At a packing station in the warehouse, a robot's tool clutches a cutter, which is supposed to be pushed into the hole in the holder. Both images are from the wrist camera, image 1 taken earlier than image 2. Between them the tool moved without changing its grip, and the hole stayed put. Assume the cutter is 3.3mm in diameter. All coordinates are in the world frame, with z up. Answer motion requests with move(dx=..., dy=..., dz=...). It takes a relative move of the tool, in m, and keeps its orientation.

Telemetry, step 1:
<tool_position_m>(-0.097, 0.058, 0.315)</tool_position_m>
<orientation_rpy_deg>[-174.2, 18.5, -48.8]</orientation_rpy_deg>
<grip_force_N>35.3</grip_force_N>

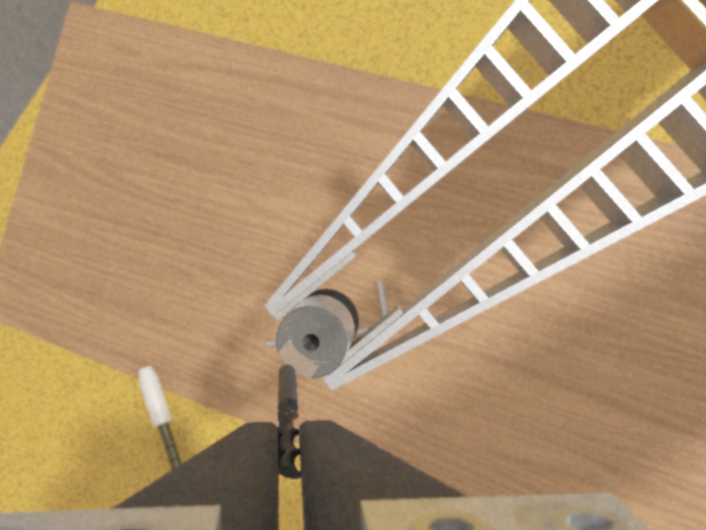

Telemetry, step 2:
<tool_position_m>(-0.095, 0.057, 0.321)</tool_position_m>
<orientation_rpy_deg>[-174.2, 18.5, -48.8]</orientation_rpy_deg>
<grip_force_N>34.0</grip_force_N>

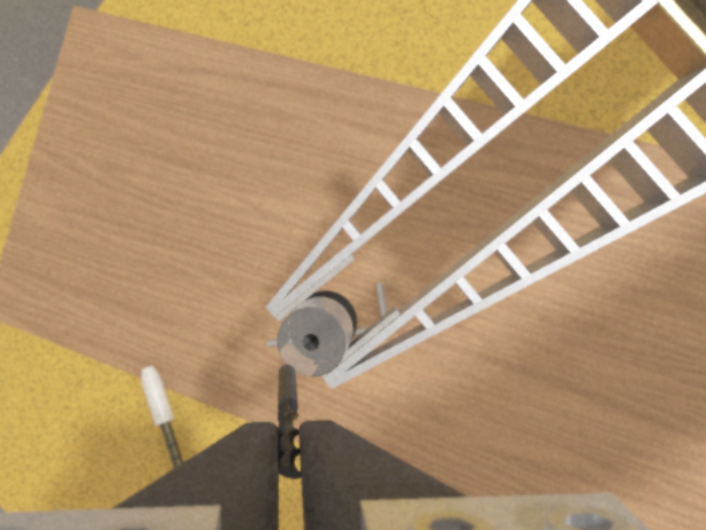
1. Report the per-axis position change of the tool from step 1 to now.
(0.002, -0.001, 0.006)
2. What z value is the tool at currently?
0.321
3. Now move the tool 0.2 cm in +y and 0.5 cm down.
move(dx=0.000, dy=0.002, dz=-0.005)
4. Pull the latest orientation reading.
[-174.2, 18.5, -48.8]
